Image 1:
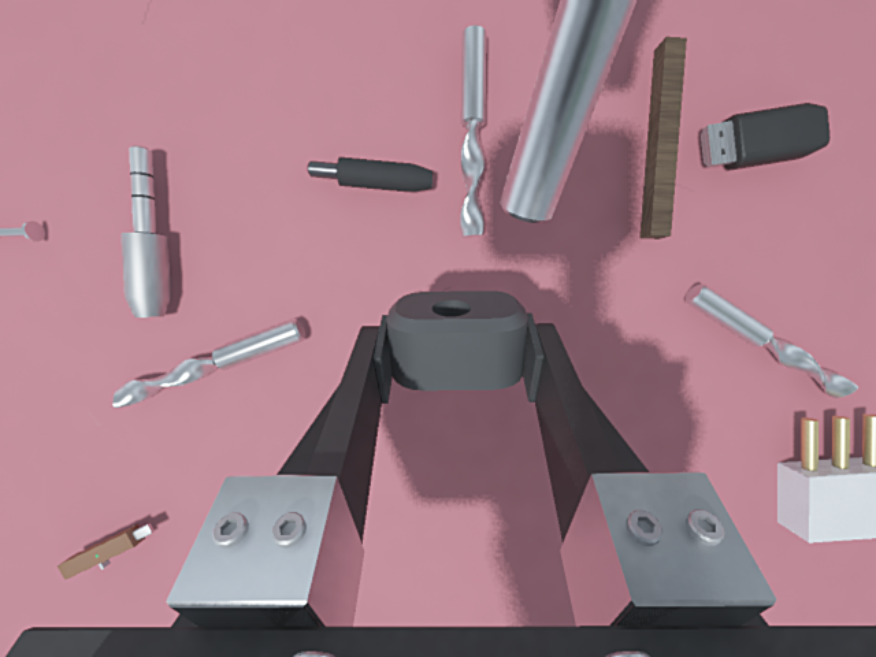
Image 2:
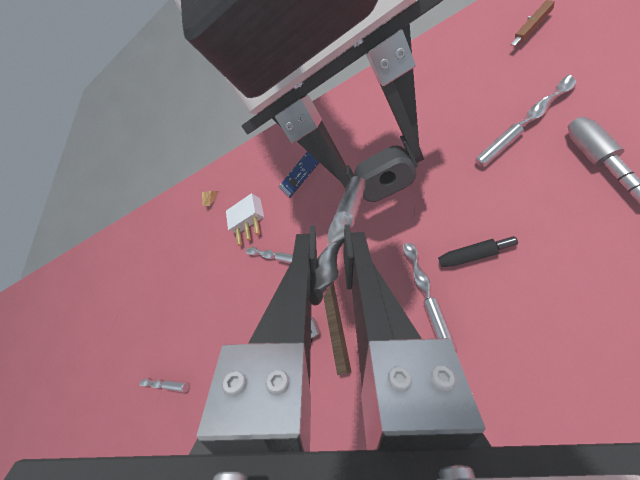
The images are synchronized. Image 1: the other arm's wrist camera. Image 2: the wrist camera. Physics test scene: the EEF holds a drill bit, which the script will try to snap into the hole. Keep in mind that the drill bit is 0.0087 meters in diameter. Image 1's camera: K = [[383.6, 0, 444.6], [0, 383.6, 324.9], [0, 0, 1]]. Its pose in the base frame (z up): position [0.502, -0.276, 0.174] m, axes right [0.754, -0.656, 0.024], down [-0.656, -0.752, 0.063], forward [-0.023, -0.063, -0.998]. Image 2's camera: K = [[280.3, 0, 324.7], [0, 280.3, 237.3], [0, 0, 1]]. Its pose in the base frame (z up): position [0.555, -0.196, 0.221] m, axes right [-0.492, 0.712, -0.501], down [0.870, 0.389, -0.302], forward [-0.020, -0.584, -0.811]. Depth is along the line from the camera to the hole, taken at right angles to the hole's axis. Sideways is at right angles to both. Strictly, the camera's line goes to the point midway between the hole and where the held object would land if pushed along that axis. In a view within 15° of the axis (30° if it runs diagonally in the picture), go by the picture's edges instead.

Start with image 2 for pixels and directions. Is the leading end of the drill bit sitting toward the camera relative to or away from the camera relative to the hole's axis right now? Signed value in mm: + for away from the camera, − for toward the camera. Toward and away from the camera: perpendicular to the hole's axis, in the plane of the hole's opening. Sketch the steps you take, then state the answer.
Image 2: leading end at x=357, y=183, hole at x=387, y=178
Image 1: leading end at x=524, y=214, hole at x=451, y=308
Let g be the gap along the axis, d the offset away from image 2's camera, and s the offset to the right in image 2
s ≈ -15.8 mm
In image 2 it looks -3.4 mm out along the axis: 0.53 g + 0.85 d + 0.07 s = -3.4
In image 1 it looks 15.1 mm out along the axis: 0.91 g + 0.42 d + 0.08 s = 15.1
Solving: g = 27.0 mm, d = -19.5 mm
Final answer: -19.5
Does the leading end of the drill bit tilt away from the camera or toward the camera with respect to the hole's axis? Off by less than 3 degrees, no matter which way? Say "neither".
away
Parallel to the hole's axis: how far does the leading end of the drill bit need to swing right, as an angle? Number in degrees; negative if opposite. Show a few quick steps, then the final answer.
Leading end at x=357, y=183
50 mm back along its center line: x=332, y=251
If it were straight, that would be at x=372, y=255
The difference has a component of 35.7 px left
At about 2.82 px/mm, that's 35.7 / 2.82 = 12.7 mm
Its tail end leans asin(12.7 / 50) = 15° that way, so its leading end points right
Final answer: -15
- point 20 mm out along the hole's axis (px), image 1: x=450, y=226
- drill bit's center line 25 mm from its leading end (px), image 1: x=590, y=23
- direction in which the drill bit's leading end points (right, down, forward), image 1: [-0.21, 0.78, 0.58]
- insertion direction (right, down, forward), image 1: [0.02, 0.89, 0.46]
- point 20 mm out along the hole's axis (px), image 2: x=394, y=197
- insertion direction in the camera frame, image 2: [-0.02, -0.66, 0.76]
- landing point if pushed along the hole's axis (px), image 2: x=352, y=158
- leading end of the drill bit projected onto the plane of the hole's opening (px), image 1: x=513, y=355
